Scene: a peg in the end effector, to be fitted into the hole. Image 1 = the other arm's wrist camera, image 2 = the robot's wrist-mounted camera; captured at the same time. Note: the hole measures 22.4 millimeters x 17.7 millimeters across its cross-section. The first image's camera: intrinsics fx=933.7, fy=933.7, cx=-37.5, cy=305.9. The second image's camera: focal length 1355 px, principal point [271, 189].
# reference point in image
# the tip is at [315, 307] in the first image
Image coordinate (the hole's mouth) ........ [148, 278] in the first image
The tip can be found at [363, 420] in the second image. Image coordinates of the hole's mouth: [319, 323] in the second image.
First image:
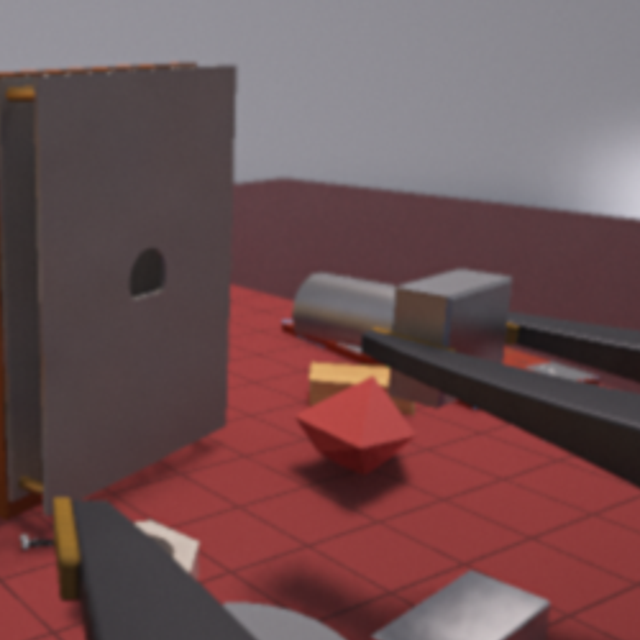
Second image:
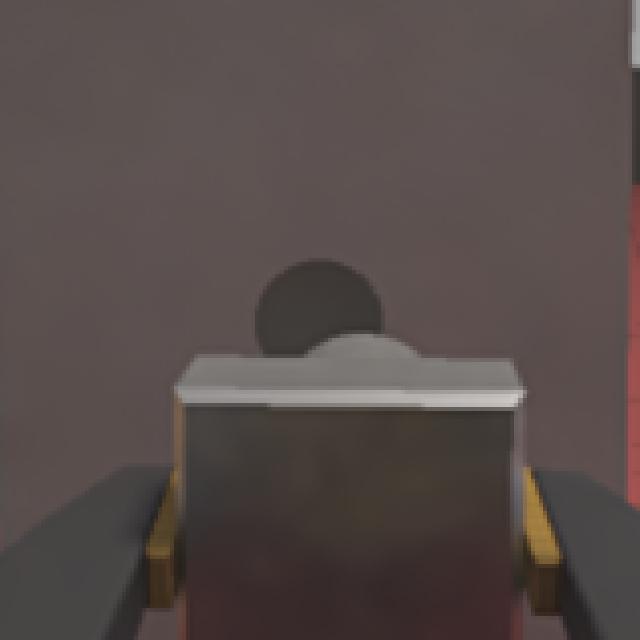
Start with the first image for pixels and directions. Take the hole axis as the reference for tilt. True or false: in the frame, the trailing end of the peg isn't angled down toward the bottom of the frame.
False
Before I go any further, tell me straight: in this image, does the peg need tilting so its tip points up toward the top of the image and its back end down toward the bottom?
No
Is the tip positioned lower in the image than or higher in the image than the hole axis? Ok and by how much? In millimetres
Lower, 0.7 mm
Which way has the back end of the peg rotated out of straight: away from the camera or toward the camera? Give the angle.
Toward the camera, 9°
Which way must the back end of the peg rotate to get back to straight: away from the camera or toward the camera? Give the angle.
Away from the camera, 9°
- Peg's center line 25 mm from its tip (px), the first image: [388, 323]
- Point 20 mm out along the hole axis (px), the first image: [195, 285]
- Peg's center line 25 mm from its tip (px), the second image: [356, 478]
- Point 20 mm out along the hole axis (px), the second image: [331, 345]
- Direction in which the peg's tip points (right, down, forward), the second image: [0.09, -0.08, 0.99]
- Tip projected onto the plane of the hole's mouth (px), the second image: [315, 326]
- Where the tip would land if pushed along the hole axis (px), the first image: [147, 280]
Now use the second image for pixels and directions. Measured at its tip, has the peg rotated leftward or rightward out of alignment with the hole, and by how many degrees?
Rightward, 9°
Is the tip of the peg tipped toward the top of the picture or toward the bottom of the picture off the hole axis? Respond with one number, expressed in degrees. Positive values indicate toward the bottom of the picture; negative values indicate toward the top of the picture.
0
